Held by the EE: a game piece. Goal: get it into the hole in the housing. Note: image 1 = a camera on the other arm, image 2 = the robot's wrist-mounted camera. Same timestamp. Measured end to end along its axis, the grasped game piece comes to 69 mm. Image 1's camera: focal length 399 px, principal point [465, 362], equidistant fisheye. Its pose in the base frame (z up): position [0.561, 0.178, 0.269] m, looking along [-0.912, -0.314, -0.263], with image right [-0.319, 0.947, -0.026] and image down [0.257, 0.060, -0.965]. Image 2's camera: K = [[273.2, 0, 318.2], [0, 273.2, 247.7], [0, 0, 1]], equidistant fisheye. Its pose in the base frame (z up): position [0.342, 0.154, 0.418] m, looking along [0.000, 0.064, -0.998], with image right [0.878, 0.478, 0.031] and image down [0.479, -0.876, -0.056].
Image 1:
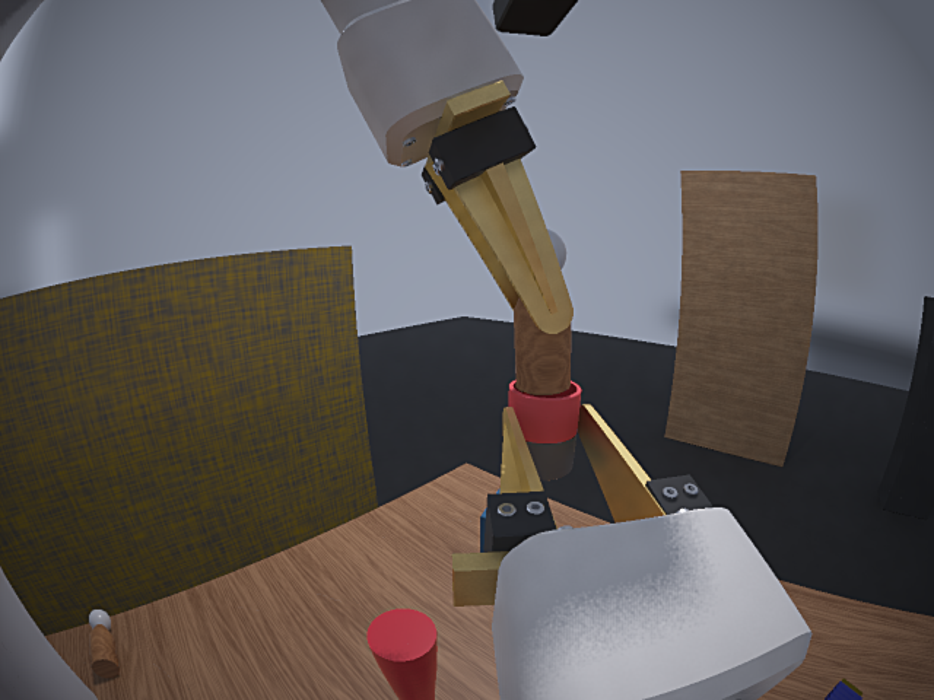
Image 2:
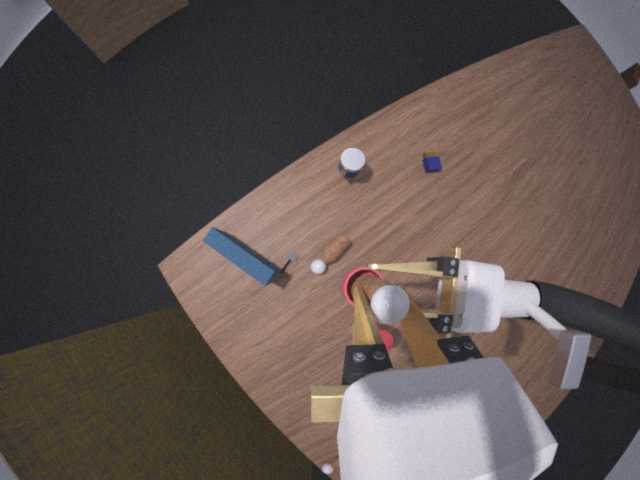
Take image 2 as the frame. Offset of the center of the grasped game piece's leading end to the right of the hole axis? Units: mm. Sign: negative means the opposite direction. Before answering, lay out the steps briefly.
Leading end at [367, 290], hole at [365, 288]
Gap along the axis ≈ 1.0 mm
Pushed straight in, it lands at [366, 290]
Its miss has a component of 1.5 px to the right
Scale that way ≈ 1.26 px/mm
Offset = 1.5 / 1.26 = 1.2 mm
So: 1.2
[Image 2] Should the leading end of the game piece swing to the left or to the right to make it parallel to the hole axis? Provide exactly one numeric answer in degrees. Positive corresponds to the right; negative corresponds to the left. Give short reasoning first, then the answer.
Leading end at [367, 290]
50 mm back along its center line: [385, 301]
If it were straight, that would be at [384, 296]
The difference has a component of 1.3 px to the right
At about 1.6 px/mm, that's 1.3 / 1.6 = 0.8 mm
Its rear end leans asin(0.8 / 50) = 1° that way, so its leading end points to the left
So: 1
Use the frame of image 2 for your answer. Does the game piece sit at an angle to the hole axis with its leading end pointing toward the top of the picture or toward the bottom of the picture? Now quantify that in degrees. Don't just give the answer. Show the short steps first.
Leading end at [367, 290]
50 mm back along its center line: [385, 301]
If it were straight, that would be at [384, 296]
The difference has a component of 5.9 px toward the bottom of the picture
At about 1.67 px/mm, that's 5.9 / 1.67 = 3.5 mm
Its rear end leans asin(3.5 / 50) = 4° that way, so its leading end points toward the top of the picture
So: up, 4°
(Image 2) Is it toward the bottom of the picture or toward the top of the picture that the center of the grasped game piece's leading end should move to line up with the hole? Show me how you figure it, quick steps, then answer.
Leading end at [367, 290], hole at [365, 288]
Gap along the axis ≈ 1.0 mm
Pushed straight in, it lands at [366, 290]
Its miss has a component of 2.1 px toward the bottom of the picture
Scale that way ≈ 1.28 px/mm
Offset = 2.1 / 1.28 = 1.6 mm
So: up
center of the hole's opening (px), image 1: [545, 386]
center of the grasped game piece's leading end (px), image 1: [543, 385]
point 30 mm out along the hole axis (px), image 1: [548, 321]
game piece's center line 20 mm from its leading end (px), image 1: [542, 342]
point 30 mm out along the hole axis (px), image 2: [374, 291]
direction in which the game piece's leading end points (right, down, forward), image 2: [-0.05, 0.01, 1.00]
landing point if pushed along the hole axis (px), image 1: [543, 387]
